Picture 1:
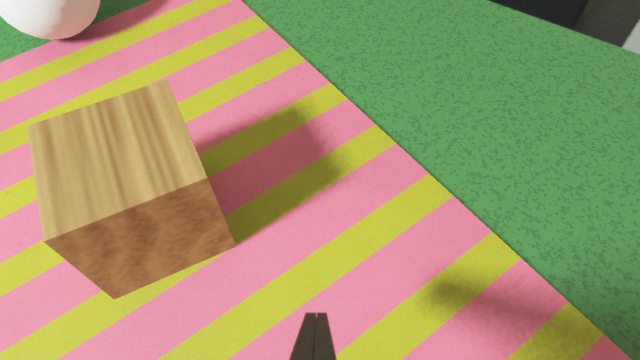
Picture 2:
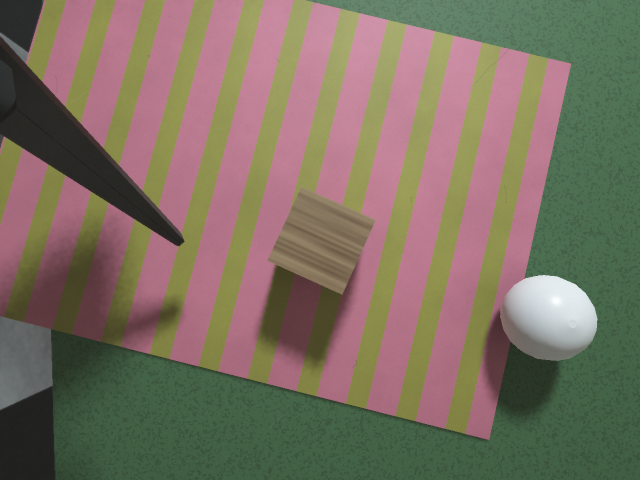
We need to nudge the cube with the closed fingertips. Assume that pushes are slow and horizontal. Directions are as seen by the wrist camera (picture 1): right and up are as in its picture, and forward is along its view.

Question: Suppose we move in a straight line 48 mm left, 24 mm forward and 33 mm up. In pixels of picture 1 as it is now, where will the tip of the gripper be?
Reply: [153, 187]

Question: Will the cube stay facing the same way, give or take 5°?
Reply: Yes.

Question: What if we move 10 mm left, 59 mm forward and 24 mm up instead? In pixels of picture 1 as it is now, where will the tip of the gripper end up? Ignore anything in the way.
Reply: [289, 208]

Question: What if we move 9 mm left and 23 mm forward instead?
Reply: [285, 299]
